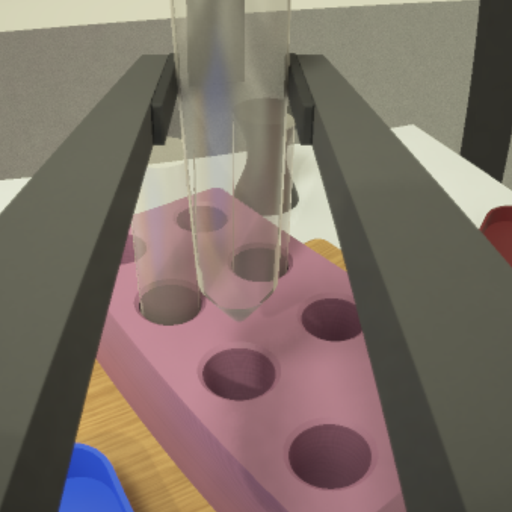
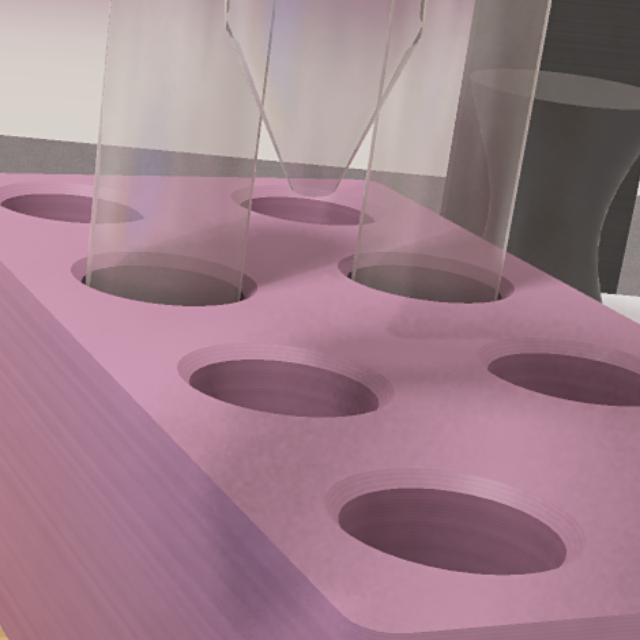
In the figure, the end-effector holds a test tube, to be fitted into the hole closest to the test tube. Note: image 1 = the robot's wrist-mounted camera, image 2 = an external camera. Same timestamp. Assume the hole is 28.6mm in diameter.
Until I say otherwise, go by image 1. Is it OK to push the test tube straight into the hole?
Not yet. Swing the test tube's upper end 14.8 degrees to the far side, pivoting on its leading end. Move the test tube 2.8 mm to the near side. Then guide it straight in.
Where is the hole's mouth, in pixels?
[239, 370]
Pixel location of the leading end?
[239, 314]
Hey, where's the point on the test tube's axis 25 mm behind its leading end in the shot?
[237, 274]
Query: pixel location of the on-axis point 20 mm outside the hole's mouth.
[239, 335]
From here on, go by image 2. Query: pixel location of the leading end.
[313, 186]
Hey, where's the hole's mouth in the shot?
[285, 378]
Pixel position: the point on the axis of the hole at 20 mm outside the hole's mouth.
[303, 247]
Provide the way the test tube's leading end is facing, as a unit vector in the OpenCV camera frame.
[-0.01, 0.79, 0.61]
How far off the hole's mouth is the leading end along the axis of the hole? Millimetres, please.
28.4 mm
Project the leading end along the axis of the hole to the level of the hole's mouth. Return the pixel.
[287, 372]
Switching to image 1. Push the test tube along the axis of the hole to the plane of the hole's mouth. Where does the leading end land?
[238, 364]
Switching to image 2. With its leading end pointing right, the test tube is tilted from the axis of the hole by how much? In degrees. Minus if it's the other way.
3.7
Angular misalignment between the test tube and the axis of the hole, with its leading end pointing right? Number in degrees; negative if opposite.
3.7
